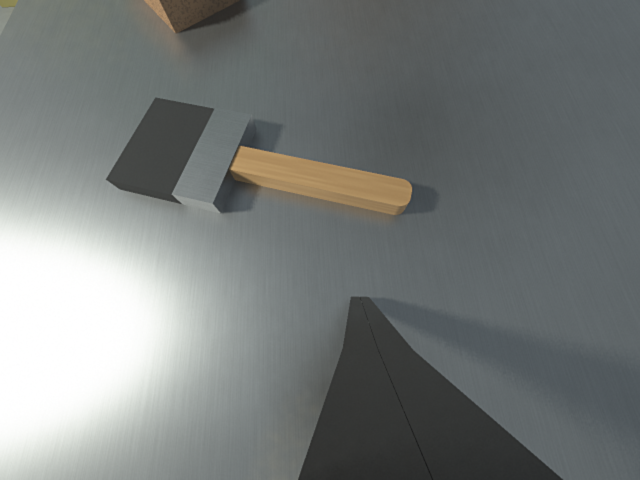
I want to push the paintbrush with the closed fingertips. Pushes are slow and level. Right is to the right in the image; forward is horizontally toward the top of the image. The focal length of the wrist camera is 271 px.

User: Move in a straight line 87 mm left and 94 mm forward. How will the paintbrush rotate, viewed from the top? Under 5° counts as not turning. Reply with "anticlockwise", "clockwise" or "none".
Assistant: none
